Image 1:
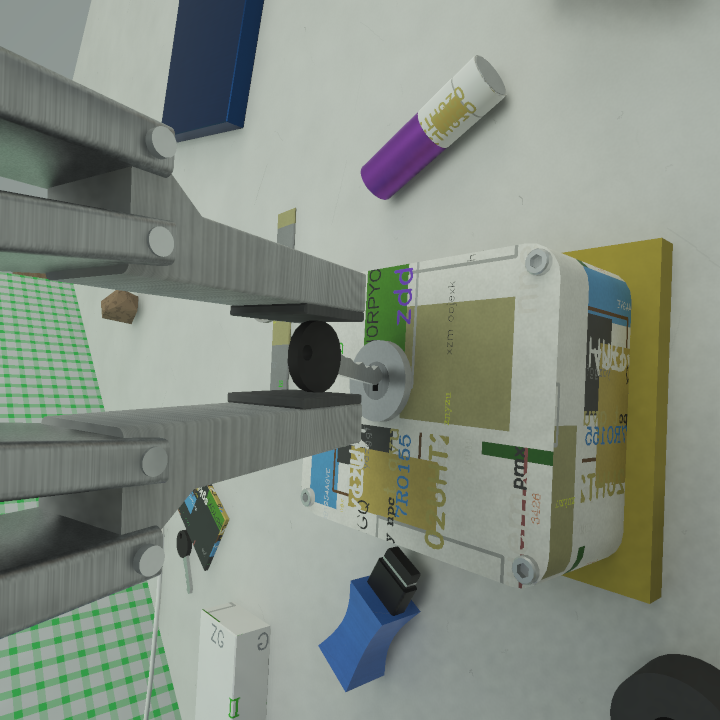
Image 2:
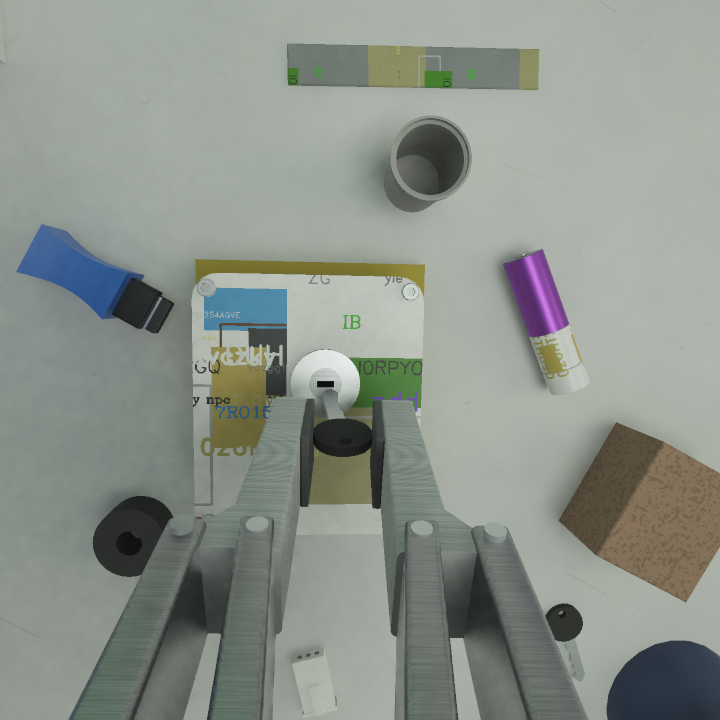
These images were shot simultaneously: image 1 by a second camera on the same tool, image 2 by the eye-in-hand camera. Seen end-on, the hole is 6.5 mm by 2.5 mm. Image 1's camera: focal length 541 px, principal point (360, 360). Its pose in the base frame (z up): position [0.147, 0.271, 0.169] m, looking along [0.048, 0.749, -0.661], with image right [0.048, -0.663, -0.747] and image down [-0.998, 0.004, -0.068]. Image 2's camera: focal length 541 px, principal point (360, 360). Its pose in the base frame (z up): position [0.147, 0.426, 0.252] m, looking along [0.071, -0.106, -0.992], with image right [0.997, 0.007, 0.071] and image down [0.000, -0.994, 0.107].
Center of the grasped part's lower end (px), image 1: (379, 376)
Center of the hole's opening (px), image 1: (375, 380)
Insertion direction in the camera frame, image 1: [0.75, 0.07, 0.66]
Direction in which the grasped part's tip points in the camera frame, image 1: [0.53, 0.18, 0.83]
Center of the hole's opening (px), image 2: (325, 384)
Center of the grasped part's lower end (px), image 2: (329, 391)
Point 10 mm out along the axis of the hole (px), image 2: (325, 388)
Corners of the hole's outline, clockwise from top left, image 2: (316, 380), (334, 380), (334, 387), (316, 387)
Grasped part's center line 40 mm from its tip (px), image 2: (346, 448)
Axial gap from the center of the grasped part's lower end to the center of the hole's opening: 0.0012 m
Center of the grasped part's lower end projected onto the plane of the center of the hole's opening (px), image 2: (329, 391)
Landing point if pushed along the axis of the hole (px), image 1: (381, 376)
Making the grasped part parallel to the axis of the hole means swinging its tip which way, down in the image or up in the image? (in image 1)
Up
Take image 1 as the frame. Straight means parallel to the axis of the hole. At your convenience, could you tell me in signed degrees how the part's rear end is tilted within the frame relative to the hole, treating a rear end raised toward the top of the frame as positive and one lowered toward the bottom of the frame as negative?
+7°
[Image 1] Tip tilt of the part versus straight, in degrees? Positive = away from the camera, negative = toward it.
+16°
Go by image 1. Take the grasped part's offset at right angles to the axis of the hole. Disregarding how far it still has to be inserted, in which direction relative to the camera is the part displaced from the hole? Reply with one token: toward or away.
toward
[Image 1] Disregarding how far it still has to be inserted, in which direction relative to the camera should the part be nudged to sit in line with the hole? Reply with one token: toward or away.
away
